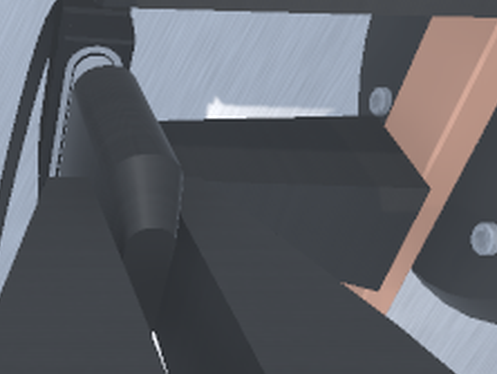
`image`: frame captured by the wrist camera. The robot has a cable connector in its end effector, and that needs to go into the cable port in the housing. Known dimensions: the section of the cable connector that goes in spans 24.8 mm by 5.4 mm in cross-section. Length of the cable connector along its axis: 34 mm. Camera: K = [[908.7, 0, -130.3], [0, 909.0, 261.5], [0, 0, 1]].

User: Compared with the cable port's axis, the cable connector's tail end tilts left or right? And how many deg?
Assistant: right, 9°
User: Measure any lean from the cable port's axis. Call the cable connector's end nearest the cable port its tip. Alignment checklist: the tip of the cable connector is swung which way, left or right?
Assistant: left
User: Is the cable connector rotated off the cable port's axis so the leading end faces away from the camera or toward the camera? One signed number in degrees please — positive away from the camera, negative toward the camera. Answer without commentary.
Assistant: 3
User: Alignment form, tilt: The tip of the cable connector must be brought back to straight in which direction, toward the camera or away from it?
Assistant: The tip must be brought back 3° toward the camera.
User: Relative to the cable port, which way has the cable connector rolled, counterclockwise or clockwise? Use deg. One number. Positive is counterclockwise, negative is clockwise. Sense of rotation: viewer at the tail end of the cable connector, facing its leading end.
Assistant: 0
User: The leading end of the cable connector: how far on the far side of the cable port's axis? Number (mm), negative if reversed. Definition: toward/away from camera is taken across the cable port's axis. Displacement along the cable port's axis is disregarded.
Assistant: 0.0
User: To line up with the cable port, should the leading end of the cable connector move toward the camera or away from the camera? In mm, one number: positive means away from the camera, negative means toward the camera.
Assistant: 0.0
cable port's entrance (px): (82, 132)
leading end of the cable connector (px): (82, 137)
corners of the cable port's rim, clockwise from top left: (75, 52), (118, 55), (89, 203), (51, 200)
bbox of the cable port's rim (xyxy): [51, 52, 118, 203]
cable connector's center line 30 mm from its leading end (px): (130, 270)
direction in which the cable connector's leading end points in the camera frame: [0.01, -0.61, 0.79]
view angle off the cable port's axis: 33°
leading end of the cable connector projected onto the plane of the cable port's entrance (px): (82, 132)
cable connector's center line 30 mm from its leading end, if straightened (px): (89, 282)
